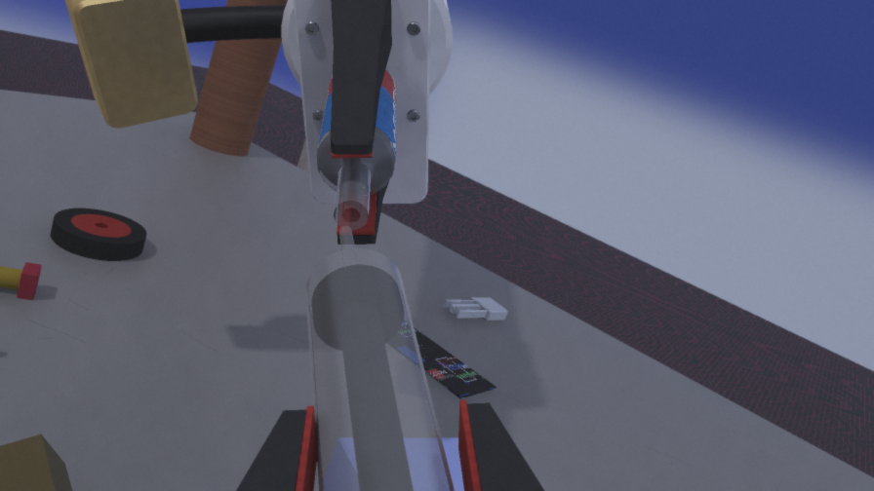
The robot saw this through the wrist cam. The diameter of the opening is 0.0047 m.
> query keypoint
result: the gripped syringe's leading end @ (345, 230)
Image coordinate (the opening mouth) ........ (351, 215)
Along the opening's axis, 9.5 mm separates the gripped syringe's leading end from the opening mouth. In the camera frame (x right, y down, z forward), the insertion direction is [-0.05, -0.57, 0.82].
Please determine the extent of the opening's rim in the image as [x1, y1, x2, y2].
[342, 207, 360, 223]
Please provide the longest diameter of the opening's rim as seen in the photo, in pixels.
18
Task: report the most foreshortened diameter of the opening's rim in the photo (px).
15
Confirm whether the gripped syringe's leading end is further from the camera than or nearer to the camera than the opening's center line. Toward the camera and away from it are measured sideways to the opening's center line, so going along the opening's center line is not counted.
nearer
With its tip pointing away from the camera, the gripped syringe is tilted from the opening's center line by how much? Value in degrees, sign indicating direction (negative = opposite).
1
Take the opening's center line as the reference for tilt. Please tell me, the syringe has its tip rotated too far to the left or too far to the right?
Too far to the left.
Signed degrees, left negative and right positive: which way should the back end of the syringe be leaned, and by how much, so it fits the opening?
-8°
